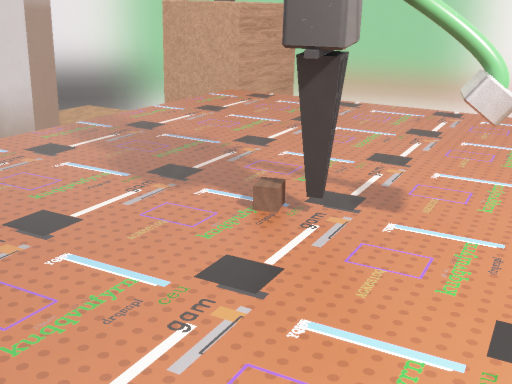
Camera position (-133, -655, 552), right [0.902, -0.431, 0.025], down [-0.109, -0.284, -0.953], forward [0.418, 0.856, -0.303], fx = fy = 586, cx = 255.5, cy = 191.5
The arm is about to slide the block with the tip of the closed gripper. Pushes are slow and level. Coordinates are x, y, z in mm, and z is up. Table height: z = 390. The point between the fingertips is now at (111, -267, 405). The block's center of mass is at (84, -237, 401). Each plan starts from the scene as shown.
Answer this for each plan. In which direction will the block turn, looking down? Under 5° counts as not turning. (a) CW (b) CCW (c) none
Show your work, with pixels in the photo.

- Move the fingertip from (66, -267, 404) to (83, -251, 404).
Center of mass: (269, 194)
Path: (267, 204) to (276, 195)
Looking along the push, its line passes 10 mm right of the center of mass.
Pushing on the right turns it counterclockwise.
Answer: b

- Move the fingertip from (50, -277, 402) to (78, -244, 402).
Center of mass: (269, 194)
Path: (253, 211) to (266, 195)
The line of the push goes through the center of mass.
That leaves almost no lever to turn it.
Answer: c

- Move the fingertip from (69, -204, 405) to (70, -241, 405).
Center of mass: (269, 194)
Path: (237, 180) to (257, 192)
Looking along the push, its line passes 14 mm right of the center of mass.
Pushing on the right turns it counterclockwise.
Answer: b
